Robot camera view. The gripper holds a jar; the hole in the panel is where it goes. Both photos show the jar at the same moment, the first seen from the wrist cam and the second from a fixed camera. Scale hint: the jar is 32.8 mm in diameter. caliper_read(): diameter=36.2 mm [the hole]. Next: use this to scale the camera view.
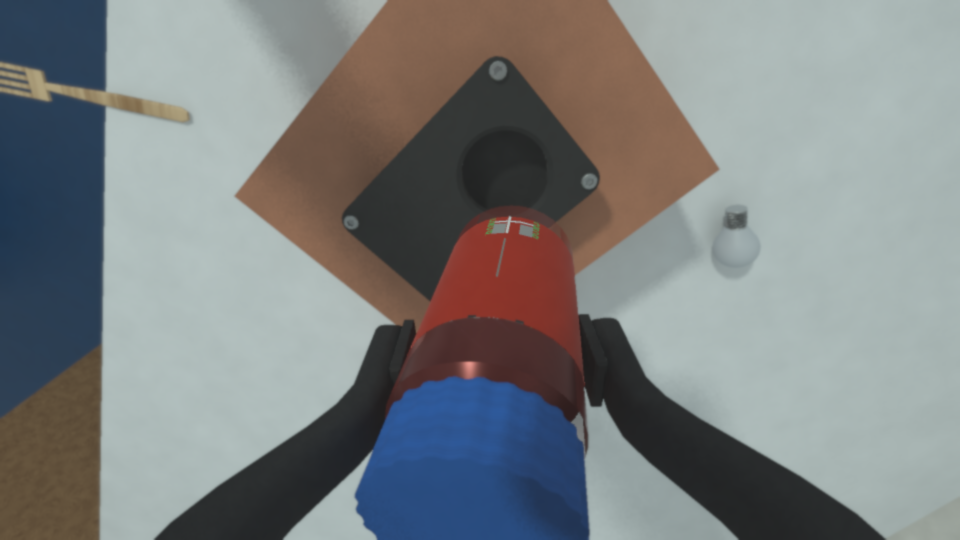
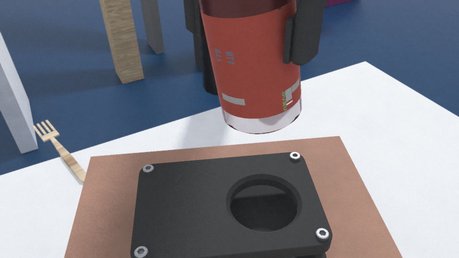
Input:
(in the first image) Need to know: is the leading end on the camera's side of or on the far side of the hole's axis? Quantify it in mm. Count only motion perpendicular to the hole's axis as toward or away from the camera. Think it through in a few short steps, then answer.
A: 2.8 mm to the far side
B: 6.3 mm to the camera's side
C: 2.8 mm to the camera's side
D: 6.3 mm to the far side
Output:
The first image: leading end at (513, 257), hole at (504, 176)
The second image: leading end at (262, 112), hole at (263, 201)
Let g be the gap along the axis, d the offset away from the first image's camera, and s the offset to the right in the first image
s ≈ -0.3 mm
In the first image it looks 22.2 mm out along the axis: 0.26 g + 0.96 d = 22.2
In the second image it looks 36.2 mm out along the axis: 0.65 g - 0.7 d - 0.29 s = 36.2
Solving: g = 62.3 mm, d = 6.3 mm
Answer: D
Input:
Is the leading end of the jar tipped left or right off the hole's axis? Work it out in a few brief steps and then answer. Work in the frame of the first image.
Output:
Leading end at (513, 257)
50 mm back along its center line: (490, 397)
If it were straight, that would be at (528, 386)
The difference has a component of 39.5 px left
At about 5.71 px/mm, that's 39.5 / 5.71 = 6.9 mm
Its back end leans asin(6.9 / 50) = 8° that way, so its leading end points right
Answer: Right
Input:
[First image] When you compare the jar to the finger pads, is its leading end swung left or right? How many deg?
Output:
8° right
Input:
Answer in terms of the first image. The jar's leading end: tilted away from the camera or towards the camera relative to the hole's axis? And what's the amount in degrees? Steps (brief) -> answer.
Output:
If it were straight, the jar would be seen about 27° from end-on
It's seen about 30° from end-on
Its back end leans 30 - 27 = 3° away from the camera, so its leading end points towards the camera
Answer: 3° towards
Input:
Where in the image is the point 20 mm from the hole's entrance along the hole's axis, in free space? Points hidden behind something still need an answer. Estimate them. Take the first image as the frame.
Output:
(506, 191)
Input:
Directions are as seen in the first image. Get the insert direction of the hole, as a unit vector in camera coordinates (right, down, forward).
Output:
[0.02, -0.47, 0.88]
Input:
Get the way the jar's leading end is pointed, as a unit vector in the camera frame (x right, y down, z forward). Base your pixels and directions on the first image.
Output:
[0.15, -0.52, 0.84]
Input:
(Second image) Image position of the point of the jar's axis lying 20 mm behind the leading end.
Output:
(256, 70)
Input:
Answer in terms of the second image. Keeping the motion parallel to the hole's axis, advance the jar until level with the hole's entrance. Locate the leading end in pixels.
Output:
(258, 208)
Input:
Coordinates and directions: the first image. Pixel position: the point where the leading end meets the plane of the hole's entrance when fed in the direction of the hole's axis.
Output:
(505, 191)
